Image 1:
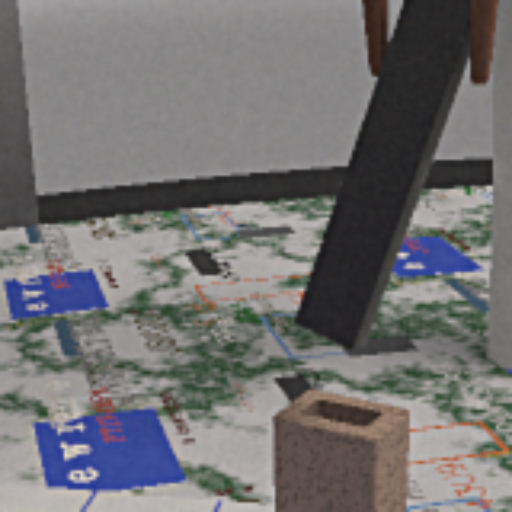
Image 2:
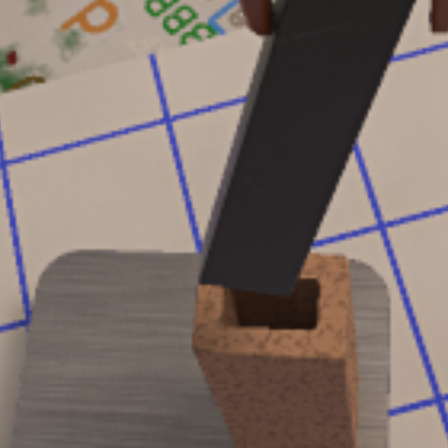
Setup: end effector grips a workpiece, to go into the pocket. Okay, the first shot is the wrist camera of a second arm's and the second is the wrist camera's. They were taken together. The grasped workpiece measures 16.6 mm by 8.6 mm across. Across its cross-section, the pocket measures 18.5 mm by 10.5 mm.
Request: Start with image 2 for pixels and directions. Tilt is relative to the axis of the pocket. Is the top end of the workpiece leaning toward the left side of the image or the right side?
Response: Right side

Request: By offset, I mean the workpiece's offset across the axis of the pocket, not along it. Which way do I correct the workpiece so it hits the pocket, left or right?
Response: right

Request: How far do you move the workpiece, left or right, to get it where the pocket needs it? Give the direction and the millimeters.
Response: 3 mm right

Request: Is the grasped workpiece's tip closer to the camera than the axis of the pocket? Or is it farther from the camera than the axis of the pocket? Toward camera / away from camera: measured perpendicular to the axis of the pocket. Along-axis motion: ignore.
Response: Closer

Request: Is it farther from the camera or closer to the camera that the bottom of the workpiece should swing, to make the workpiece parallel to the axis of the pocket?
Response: Farther

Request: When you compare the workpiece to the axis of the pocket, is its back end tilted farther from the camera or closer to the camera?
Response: Farther

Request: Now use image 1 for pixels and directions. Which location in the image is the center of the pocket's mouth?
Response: [341, 412]

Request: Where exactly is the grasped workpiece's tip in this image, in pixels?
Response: [329, 334]

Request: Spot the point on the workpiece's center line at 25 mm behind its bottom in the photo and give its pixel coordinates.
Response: [363, 239]

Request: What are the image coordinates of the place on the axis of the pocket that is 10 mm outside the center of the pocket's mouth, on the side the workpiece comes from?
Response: [341, 375]

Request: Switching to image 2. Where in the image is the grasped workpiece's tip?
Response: [245, 270]

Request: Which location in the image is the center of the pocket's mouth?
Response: [270, 302]

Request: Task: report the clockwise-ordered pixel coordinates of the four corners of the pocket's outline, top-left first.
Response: [224, 274], [320, 278], [317, 330], [220, 326]

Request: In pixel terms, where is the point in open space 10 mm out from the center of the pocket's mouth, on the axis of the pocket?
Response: [265, 283]

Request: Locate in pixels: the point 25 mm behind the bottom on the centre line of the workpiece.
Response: [274, 190]

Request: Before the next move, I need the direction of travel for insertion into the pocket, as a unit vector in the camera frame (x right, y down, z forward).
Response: [0.12, 0.49, 0.86]

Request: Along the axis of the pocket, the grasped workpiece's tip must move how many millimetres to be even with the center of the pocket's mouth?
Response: 21 mm

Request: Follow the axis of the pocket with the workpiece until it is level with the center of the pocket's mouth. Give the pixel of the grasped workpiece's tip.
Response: [257, 311]

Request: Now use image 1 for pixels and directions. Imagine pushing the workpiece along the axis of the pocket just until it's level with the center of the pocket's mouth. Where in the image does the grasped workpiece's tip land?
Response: [329, 413]

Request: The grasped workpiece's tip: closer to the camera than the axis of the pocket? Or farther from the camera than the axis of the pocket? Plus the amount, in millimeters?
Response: 1 mm closer
